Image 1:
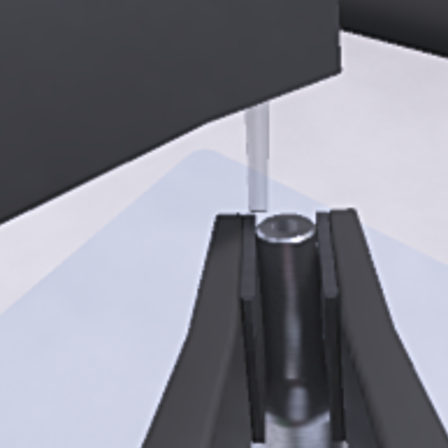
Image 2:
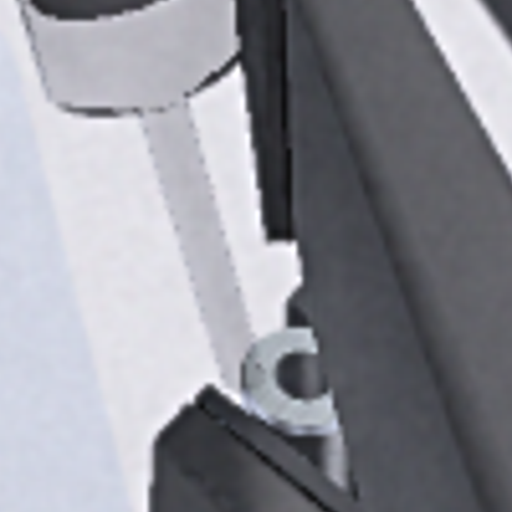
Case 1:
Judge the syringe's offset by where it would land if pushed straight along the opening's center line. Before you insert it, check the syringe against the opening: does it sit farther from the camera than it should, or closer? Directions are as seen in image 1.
Farther
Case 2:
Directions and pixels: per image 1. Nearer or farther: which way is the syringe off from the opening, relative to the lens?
Farther
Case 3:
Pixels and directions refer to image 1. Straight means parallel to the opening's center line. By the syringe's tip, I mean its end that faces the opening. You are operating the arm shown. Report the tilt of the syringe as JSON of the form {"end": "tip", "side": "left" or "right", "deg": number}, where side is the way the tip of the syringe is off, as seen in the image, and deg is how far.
{"end": "tip", "side": "left", "deg": 2.7}
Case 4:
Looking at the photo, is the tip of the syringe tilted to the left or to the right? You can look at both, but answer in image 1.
To the left.
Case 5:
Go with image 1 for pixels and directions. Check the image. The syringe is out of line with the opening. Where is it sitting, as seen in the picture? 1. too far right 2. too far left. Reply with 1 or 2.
2
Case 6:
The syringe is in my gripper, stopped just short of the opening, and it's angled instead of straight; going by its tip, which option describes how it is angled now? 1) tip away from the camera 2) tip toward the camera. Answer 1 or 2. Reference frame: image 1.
2
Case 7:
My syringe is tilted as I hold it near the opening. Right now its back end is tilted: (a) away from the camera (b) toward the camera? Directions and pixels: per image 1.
a
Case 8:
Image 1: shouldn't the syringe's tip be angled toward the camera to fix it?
no
